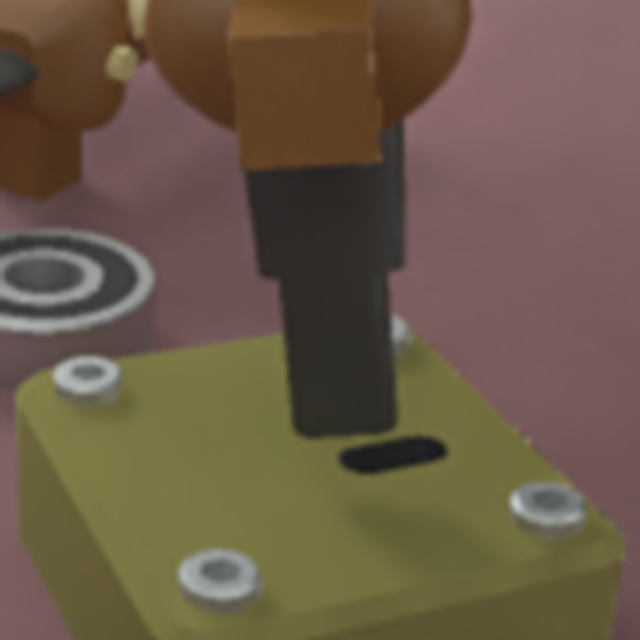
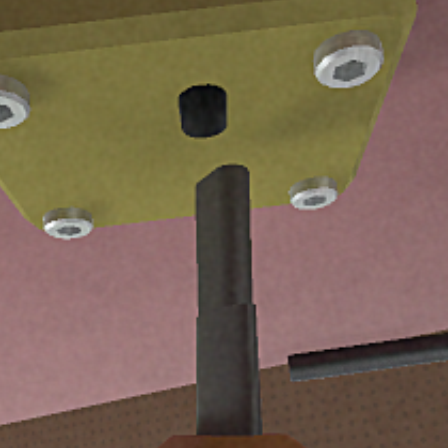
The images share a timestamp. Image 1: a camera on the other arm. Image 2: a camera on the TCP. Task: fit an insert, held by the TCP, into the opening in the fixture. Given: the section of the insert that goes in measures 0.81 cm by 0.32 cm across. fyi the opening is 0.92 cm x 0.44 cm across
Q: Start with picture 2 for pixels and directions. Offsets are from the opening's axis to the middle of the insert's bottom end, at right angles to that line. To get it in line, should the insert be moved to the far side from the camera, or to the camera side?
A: To the camera side, 4.9 mm.
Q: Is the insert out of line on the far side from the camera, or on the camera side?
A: On the far side from the camera, 4.9 mm.
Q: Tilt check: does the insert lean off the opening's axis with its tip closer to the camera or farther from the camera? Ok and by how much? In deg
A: closer, 6°
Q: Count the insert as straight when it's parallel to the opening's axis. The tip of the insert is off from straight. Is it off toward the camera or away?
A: toward
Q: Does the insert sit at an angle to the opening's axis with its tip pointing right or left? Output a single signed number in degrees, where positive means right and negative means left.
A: +6
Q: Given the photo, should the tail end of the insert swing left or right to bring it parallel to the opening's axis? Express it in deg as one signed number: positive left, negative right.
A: -6
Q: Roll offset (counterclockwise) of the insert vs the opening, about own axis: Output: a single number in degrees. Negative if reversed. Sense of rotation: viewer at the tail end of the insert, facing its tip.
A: -26
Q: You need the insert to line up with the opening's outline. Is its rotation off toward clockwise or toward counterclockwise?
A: It's off toward clockwise.
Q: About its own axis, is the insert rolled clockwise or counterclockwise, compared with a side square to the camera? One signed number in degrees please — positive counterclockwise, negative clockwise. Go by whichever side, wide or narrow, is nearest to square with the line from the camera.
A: -26
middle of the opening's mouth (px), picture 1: [393, 454]
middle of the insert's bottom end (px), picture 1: [345, 427]
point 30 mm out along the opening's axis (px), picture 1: [425, 94]
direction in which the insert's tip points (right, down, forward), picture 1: [0.09, 0.96, 0.28]
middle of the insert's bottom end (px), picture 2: [221, 177]
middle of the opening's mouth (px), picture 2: [203, 113]
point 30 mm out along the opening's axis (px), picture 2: [246, 441]
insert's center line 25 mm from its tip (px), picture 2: [227, 436]
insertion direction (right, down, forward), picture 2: [-0.13, -0.98, 0.13]
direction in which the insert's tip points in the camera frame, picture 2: [-0.03, -1.00, 0.03]
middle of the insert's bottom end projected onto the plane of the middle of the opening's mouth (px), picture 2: [216, 138]
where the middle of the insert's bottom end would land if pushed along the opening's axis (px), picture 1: [341, 472]
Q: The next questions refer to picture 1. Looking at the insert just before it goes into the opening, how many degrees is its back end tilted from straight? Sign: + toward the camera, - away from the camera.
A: -2°
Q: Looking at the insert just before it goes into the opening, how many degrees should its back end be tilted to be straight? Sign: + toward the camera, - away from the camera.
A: +2°
